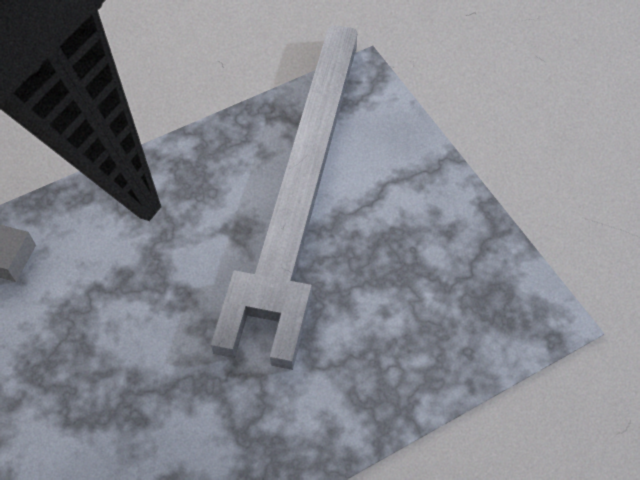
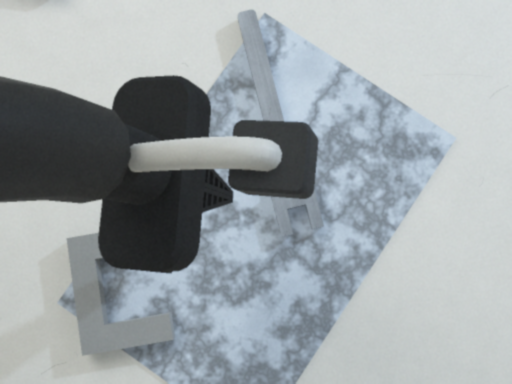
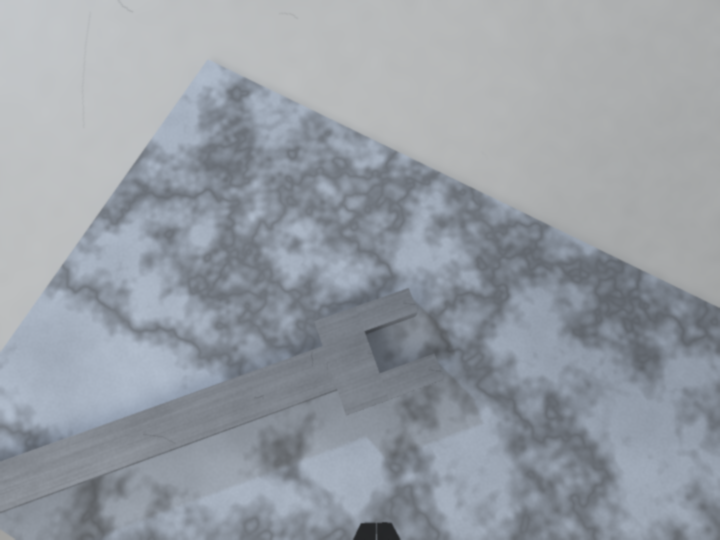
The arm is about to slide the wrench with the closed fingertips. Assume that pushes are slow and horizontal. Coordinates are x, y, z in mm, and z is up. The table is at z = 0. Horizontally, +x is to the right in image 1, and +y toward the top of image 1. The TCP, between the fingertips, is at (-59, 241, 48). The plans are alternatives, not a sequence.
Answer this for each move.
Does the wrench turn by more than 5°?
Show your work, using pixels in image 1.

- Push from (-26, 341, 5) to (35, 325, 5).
Center of mass: (298, 191)
Path: (245, 103) to (356, 124)
Looking along the push, its line passes 49 mm left of the center of mass.
Pushing on the left turns it clockwise.
Answer: Yes.

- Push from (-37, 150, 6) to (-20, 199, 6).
Center of mass: (298, 191)
Path: (198, 443) to (243, 339)
Looking along the push, its line passes 4 mm right of the center of mass.
That leaves almost no lever to turn it.
Answer: No.

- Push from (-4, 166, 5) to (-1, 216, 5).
Center of mass: (298, 191)
Path: (275, 409) to (285, 307)
Looking along the push, its line passes 1 mm left of the center of mass.
That leaves almost no lever to turn it.
Answer: No.
